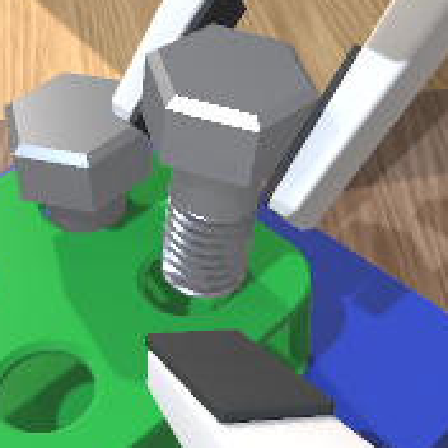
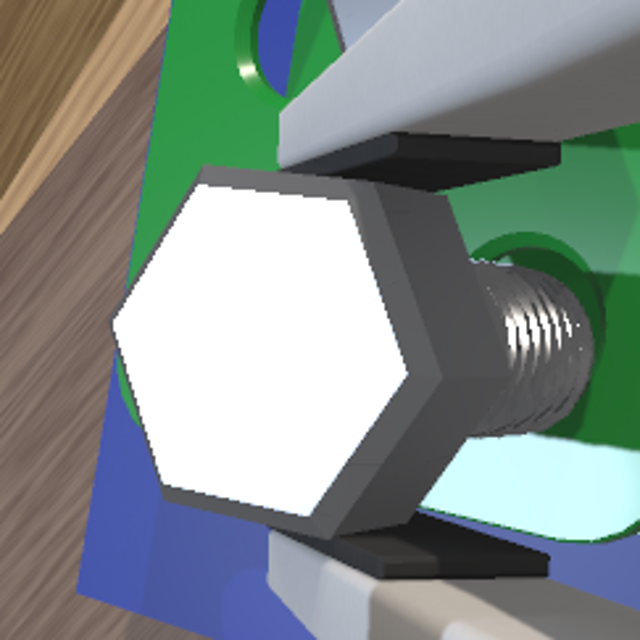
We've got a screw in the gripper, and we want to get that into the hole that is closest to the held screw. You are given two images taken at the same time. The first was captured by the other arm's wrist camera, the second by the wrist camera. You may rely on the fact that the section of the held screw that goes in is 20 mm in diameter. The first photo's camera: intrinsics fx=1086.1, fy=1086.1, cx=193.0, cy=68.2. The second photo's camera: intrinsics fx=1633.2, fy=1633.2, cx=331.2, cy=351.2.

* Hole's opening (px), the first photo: (188, 275)
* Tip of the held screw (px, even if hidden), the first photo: (202, 268)
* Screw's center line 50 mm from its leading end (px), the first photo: (229, 90)
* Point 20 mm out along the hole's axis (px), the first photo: (185, 212)
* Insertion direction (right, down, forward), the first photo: [0.03, 0.80, 0.60]
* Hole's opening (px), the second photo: (517, 330)
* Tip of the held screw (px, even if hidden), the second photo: (519, 350)
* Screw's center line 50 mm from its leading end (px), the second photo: (287, 347)
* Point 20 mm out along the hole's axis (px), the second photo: (421, 312)
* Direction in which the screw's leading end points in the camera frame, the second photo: [0.52, 0.00, 0.85]
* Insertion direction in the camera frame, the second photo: [0.61, 0.09, 0.79]
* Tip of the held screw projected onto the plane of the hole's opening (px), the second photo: (529, 352)
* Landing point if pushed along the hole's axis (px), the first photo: (202, 275)

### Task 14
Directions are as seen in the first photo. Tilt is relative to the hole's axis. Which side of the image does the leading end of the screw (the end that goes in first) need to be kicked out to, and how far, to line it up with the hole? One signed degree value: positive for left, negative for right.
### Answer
-8°

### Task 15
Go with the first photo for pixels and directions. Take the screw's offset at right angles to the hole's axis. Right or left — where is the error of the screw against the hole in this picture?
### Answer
Right

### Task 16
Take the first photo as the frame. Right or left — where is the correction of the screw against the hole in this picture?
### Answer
Left

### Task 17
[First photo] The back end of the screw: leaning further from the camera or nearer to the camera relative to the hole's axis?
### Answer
Further

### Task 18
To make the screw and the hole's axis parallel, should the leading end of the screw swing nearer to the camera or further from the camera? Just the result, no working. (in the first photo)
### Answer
Further
